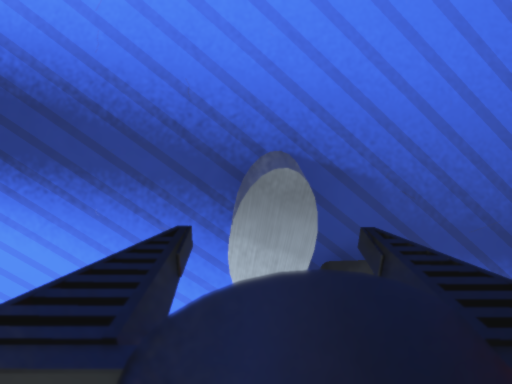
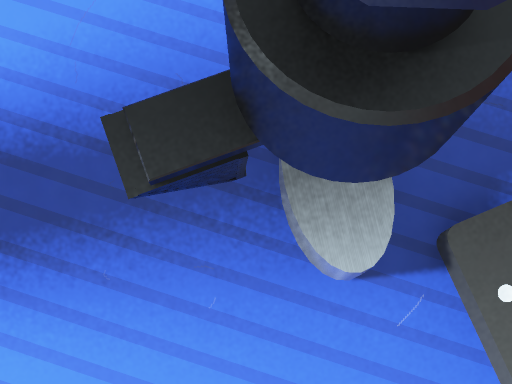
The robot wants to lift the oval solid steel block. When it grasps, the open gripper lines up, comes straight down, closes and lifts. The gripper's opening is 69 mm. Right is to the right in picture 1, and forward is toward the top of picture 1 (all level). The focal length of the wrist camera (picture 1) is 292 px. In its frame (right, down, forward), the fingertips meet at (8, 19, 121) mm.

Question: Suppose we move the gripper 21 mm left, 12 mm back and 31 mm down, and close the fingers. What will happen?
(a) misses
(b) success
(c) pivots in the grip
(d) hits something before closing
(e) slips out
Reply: d

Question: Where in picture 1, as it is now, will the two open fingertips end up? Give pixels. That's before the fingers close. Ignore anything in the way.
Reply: (164, 228) and (295, 229)
